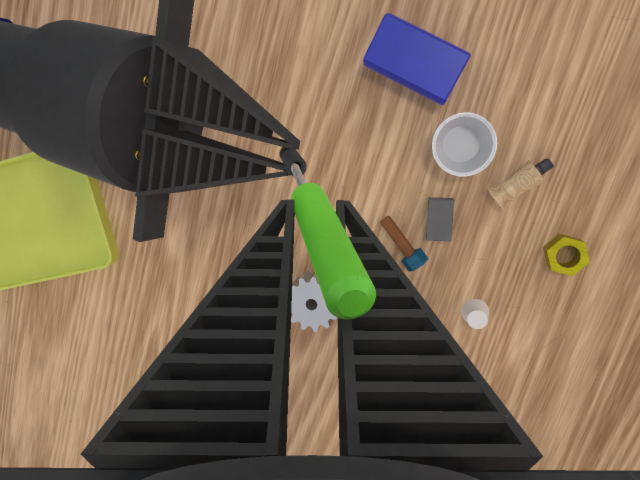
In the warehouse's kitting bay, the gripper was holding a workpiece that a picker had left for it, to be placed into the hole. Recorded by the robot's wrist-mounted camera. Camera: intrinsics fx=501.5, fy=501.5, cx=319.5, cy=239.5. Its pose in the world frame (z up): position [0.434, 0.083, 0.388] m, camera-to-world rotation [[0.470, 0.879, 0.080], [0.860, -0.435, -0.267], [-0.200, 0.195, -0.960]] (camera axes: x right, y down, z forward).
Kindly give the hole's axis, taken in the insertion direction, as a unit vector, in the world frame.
[-0.27, -0.25, -0.93]
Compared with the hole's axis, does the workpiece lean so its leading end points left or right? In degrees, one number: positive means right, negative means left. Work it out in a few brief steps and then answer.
Leading end at x=293, y=163
50 mm back along its center line: x=318, y=223
If it were straight, that would be at x=313, y=195
The difference has a component of 5.3 px right
At about 3.85 px/mm, that's 5.3 / 3.85 = 1.4 mm
Its tail end leans asin(1.4 / 50) = 2° that way, so its leading end points left
=> -2
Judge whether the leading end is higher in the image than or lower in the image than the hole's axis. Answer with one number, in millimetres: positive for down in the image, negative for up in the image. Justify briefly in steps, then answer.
Leading end at x=293, y=163, hole at x=296, y=167
Gap along the axis ≈ 13.0 mm
Pushed straight in, it lands at x=289, y=158
Its miss has a component of 9.2 px up in the image
Scale that way ≈ 2.67 px/mm
Offset = 9.2 / 2.67 = 3.4 mm
=> -3.4
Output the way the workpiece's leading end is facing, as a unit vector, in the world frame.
[-0.41, -0.20, -0.89]
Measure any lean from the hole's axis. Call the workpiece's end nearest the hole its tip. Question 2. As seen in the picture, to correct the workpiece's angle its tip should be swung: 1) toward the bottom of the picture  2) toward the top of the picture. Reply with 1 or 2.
1
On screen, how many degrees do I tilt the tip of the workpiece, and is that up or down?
9°, down
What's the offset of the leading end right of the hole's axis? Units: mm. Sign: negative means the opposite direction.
-2.7
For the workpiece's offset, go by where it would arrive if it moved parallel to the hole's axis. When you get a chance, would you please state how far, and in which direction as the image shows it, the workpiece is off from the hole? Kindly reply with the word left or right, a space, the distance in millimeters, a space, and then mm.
left 2.7 mm
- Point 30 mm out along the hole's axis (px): x=307, y=183
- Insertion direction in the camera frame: [-0.16, -0.31, 0.94]
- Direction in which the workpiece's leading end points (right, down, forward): [-0.18, -0.44, 0.88]
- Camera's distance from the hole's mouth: 19.0 cm
